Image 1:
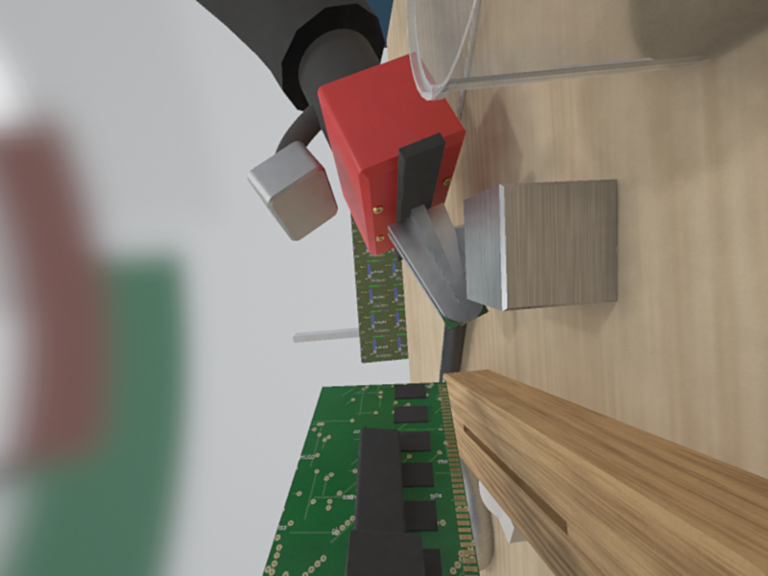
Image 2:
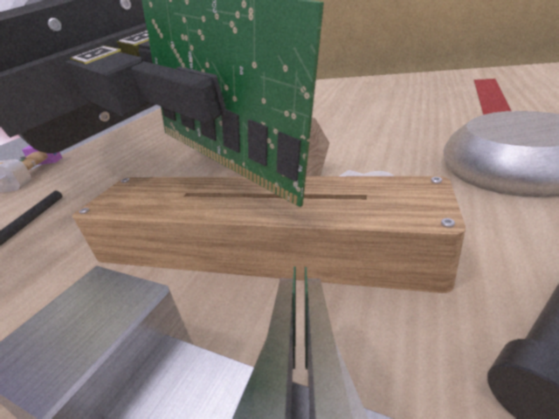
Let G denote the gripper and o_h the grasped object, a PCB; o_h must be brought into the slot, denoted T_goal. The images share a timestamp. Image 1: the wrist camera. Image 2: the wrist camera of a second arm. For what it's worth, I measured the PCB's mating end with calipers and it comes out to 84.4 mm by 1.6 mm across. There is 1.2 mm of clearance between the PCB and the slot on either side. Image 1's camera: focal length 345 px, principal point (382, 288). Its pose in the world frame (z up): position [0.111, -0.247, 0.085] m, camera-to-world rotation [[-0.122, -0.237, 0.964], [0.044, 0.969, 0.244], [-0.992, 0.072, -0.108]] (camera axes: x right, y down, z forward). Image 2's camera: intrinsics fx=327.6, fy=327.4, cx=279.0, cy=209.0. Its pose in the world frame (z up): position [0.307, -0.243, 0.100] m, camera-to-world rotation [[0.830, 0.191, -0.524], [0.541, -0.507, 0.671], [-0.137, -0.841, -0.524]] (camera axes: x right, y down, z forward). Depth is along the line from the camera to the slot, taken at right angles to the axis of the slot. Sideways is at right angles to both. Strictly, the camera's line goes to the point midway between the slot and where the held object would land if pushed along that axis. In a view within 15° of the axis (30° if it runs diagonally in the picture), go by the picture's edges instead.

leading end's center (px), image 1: (460, 460)
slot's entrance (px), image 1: (499, 462)
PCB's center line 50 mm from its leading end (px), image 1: (323, 463)
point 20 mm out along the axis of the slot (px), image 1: (451, 468)
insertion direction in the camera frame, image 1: [0.99, -0.07, 0.11]
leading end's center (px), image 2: (222, 164)
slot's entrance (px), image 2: (268, 195)
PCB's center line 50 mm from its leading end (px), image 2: (213, 26)
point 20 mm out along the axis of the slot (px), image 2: (260, 155)
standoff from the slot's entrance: 20.2 mm
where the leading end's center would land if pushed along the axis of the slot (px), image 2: (233, 205)
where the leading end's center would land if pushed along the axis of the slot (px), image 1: (513, 453)
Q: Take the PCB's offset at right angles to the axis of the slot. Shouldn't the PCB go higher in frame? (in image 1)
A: No
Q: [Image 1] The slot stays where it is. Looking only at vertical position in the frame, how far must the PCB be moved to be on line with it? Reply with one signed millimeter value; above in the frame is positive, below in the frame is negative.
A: -2.3 mm
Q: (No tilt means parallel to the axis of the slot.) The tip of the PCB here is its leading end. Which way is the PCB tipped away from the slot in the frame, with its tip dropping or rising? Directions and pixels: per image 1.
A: dropping
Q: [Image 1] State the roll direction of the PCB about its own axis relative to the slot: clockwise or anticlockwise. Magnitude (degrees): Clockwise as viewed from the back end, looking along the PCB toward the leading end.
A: clockwise, 28 deg
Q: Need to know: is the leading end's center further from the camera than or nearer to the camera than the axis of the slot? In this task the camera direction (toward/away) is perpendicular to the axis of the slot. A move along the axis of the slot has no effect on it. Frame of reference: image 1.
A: nearer
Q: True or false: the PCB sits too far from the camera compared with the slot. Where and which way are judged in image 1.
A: False
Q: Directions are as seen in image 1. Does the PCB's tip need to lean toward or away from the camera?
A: It needs to lean away from the camera.
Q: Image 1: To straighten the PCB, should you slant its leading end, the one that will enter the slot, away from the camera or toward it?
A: away
